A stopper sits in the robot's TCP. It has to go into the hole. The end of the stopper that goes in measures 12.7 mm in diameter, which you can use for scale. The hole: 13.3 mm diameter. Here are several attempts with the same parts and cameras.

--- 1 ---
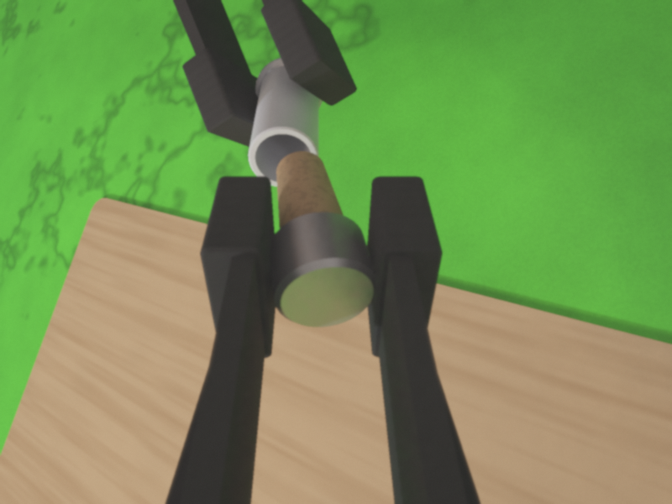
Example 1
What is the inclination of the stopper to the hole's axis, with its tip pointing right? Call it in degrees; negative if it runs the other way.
-9.1
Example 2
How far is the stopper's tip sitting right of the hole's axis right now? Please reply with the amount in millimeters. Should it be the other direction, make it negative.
4.0
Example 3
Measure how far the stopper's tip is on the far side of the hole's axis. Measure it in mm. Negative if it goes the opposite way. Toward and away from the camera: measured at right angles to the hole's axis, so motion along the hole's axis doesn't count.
-4.1
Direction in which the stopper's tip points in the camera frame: [-0.17, -0.71, 0.68]

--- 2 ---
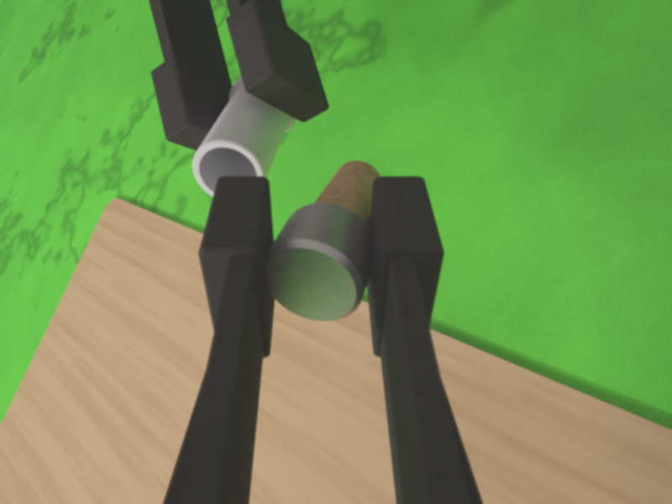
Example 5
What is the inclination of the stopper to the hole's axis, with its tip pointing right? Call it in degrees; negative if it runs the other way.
8.6
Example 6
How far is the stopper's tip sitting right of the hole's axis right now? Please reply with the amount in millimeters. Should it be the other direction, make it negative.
27.6
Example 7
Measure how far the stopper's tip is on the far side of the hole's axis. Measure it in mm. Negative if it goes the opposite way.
-10.1
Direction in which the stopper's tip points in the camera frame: [0.27, -0.59, 0.76]

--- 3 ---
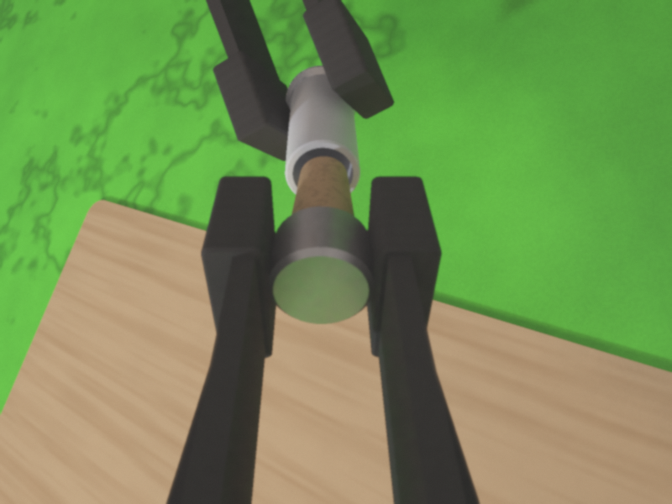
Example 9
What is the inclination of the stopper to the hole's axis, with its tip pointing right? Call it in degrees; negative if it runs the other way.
1.3
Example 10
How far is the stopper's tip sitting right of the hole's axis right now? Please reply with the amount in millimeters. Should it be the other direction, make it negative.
0.2
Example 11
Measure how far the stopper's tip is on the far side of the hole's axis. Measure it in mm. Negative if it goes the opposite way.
0.1
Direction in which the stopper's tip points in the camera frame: [0.00, -0.64, 0.77]

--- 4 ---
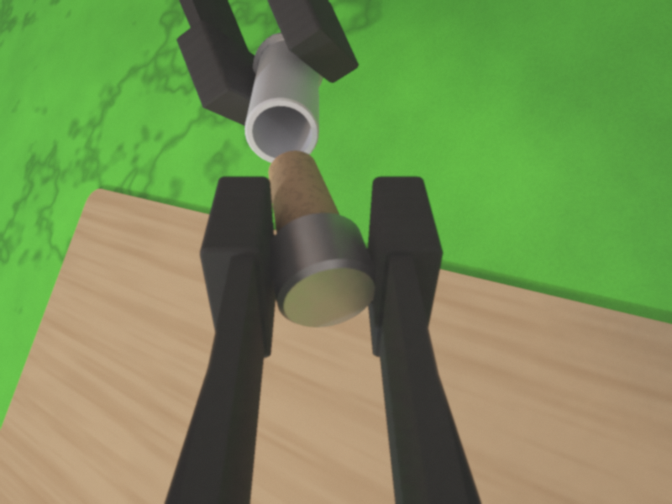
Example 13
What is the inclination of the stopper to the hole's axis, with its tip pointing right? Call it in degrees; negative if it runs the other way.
-12.8
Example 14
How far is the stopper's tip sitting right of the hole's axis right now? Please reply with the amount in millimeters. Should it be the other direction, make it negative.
3.0
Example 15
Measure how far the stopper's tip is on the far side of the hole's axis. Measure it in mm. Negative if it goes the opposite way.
3.1
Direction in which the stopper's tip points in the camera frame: [-0.23, -0.72, 0.66]
